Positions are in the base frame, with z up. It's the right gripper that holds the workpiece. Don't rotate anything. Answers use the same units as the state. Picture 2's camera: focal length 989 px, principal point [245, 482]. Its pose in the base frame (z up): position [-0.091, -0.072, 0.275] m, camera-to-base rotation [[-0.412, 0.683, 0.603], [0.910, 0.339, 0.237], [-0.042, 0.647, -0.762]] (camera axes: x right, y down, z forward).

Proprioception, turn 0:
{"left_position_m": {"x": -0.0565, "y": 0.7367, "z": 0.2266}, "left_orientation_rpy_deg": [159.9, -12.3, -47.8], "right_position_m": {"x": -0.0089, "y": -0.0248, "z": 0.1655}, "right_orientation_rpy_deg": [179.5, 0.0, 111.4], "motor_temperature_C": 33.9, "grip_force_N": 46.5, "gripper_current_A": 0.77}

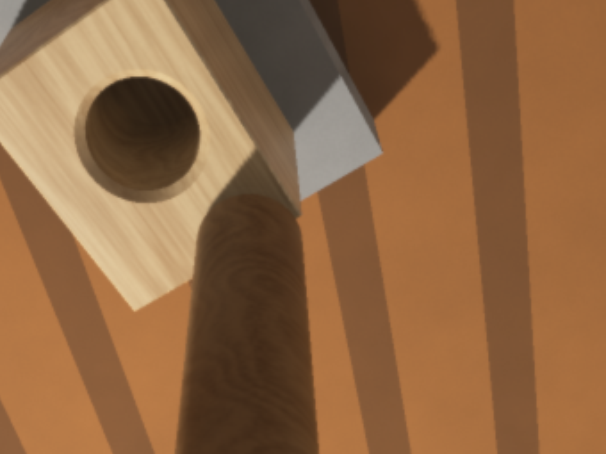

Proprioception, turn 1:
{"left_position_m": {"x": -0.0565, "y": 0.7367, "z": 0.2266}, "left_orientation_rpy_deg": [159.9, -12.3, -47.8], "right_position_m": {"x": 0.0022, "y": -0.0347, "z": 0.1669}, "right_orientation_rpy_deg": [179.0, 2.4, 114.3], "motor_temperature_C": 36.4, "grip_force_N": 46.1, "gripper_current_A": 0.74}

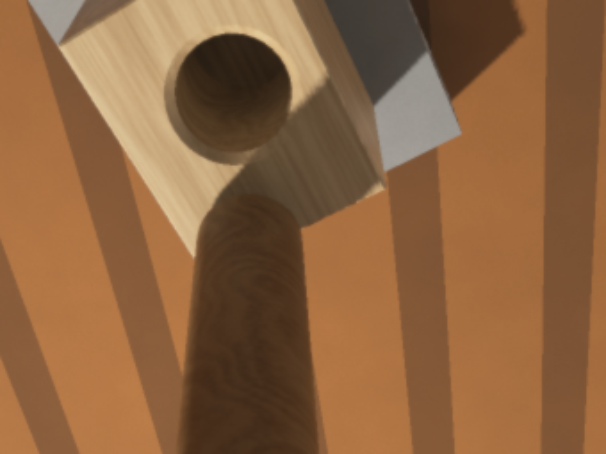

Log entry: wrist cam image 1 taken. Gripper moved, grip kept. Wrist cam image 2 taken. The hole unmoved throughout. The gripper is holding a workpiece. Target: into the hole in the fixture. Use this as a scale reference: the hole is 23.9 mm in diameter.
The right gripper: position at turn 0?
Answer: {"x": -0.0089, "y": -0.0248, "z": 0.1655}
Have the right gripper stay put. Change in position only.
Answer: {"x": 0.0000, "y": 0.0000, "z": 0.0000}
